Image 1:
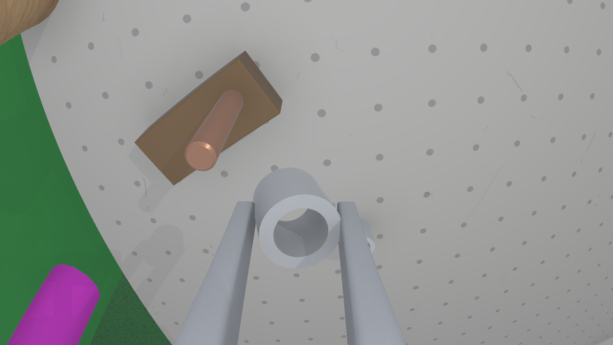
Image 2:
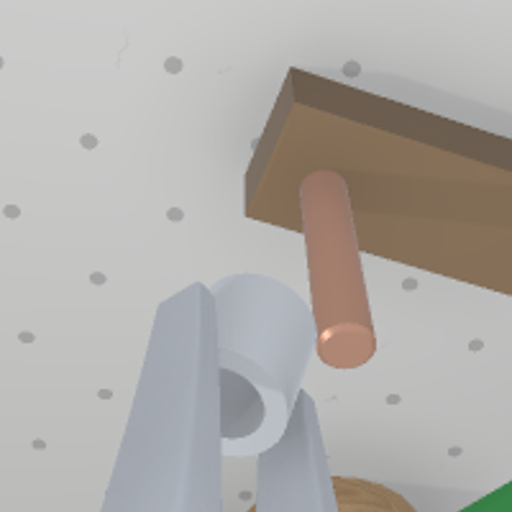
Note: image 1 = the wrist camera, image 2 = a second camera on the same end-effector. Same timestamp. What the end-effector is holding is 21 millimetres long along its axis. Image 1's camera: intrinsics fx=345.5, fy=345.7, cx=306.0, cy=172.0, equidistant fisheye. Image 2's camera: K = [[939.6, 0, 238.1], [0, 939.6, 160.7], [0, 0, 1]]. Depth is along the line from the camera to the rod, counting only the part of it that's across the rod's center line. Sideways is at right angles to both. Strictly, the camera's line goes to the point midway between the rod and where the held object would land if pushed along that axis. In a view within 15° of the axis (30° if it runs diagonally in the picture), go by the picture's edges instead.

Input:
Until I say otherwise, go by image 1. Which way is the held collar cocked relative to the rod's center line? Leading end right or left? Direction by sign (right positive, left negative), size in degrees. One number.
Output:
-7
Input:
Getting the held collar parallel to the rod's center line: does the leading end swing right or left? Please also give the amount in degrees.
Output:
right, 7°
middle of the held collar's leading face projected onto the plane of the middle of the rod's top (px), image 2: (255, 240)
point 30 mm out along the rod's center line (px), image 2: (362, 458)
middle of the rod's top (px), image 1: (199, 157)
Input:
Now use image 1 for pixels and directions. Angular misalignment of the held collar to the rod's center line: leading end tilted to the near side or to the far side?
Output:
far side
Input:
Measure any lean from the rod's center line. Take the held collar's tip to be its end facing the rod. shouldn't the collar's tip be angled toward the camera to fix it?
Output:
yes
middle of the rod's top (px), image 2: (346, 350)
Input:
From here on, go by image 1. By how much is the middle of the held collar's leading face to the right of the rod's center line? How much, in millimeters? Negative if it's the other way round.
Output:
32.9
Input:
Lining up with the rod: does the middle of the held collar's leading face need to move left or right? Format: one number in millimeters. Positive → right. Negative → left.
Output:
-32.9
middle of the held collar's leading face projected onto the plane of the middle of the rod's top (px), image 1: (290, 160)
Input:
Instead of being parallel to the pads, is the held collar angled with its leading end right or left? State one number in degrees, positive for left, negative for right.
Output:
12
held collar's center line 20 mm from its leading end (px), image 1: (300, 231)
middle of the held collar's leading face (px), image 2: (257, 324)
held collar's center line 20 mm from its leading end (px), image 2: (223, 398)
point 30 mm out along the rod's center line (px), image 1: (175, 204)
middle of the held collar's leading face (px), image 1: (287, 200)
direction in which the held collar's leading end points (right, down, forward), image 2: [0.29, -0.44, 0.85]
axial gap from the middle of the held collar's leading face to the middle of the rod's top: 25.5 mm
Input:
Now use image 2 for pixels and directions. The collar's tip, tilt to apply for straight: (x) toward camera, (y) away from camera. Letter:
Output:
x
